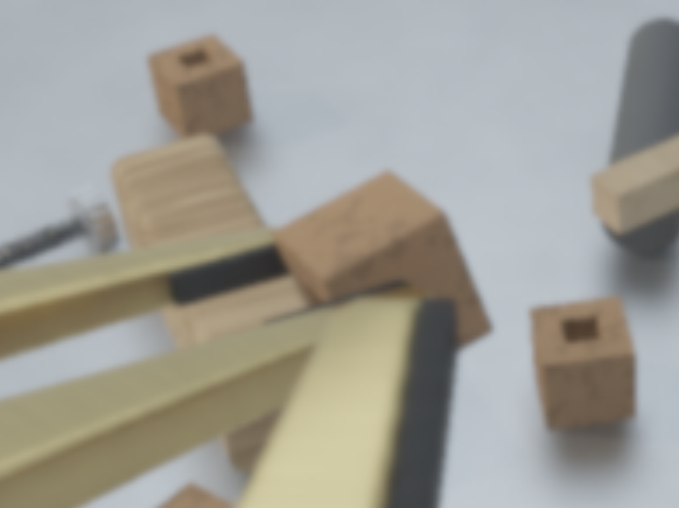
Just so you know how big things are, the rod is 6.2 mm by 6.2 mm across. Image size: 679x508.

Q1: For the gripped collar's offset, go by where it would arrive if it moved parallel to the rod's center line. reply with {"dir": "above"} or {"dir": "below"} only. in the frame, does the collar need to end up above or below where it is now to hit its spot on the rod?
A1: {"dir": "below"}
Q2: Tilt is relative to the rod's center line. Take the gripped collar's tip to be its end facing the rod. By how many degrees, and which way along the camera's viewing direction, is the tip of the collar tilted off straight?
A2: 10° toward the camera
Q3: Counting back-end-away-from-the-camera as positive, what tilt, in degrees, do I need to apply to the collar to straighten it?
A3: -10 degrees
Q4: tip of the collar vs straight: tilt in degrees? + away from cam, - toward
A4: -10°
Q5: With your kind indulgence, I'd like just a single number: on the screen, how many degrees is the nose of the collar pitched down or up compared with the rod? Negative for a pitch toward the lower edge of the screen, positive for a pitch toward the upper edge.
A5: +6°
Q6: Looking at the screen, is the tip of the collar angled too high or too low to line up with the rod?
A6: Too high
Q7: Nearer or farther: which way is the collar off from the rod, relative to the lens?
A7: Nearer
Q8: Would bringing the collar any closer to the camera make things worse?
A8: Yes
